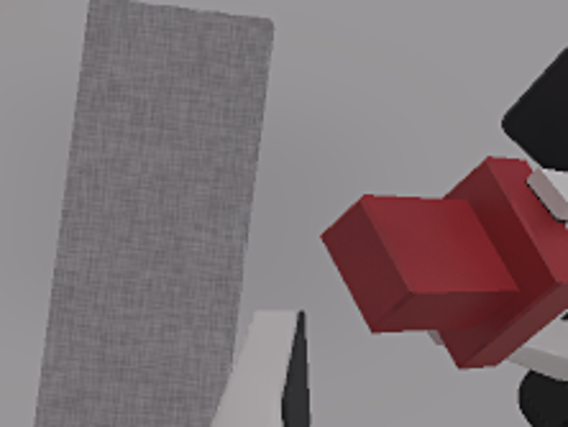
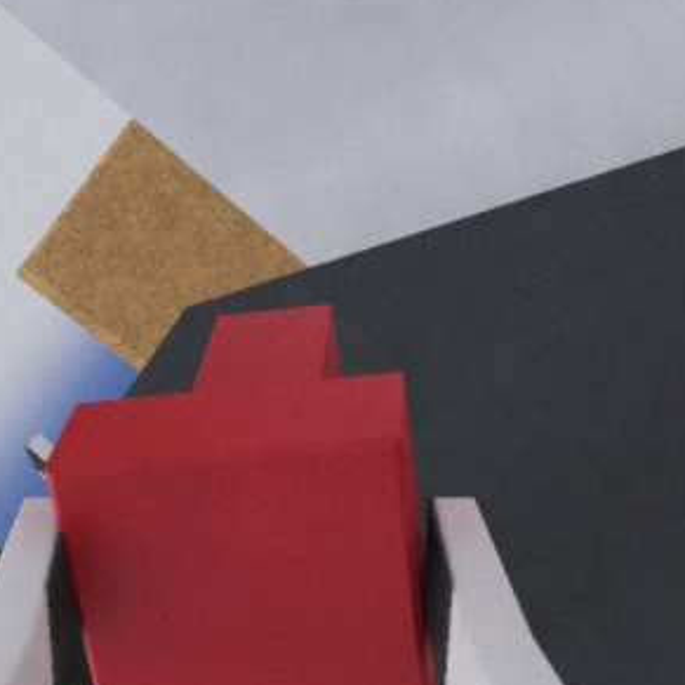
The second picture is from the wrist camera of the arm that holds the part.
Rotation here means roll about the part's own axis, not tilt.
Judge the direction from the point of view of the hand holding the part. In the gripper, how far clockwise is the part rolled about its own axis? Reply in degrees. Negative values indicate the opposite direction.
-8
